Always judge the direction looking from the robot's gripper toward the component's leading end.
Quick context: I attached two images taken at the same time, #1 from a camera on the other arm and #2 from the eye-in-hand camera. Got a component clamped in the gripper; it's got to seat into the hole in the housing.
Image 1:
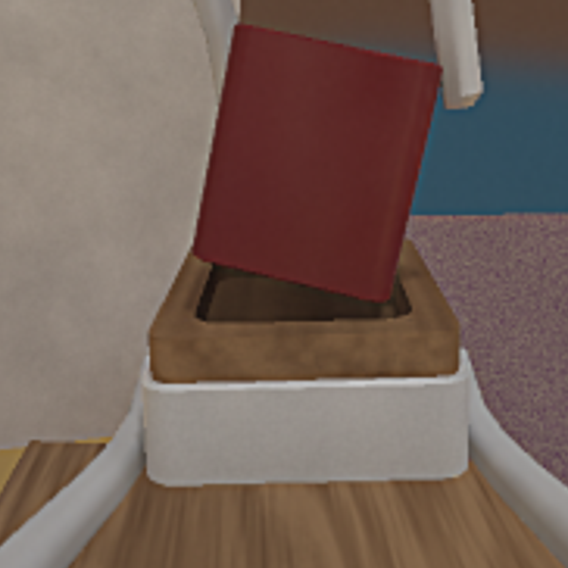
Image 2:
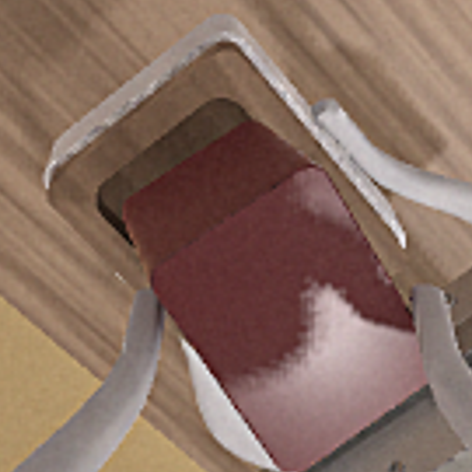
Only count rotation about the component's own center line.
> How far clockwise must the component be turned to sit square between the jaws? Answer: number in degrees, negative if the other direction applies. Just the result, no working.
30
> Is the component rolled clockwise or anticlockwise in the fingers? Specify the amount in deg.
30° anticlockwise
